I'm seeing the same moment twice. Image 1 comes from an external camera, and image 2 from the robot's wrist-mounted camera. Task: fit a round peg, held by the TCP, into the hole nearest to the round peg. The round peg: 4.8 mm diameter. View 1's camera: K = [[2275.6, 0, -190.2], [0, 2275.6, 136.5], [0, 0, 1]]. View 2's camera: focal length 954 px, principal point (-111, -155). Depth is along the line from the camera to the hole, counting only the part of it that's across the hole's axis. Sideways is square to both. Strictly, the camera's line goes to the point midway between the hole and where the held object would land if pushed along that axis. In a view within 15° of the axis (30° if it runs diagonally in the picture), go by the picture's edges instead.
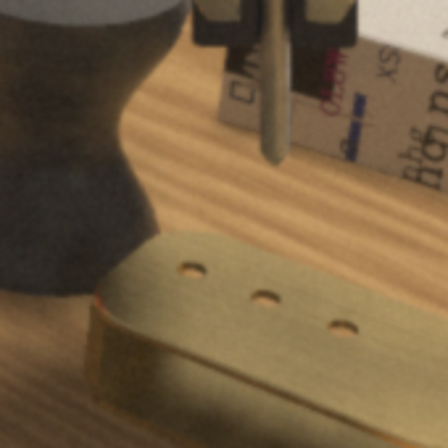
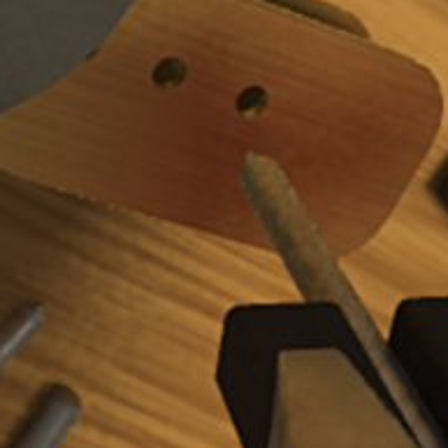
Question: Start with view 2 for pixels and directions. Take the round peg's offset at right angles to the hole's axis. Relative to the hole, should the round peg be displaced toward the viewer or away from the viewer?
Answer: Away from the viewer
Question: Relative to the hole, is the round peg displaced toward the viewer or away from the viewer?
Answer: Toward the viewer
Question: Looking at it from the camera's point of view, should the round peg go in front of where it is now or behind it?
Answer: behind
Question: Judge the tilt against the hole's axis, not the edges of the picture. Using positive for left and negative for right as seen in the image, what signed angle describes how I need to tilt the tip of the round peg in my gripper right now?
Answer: 8.8°
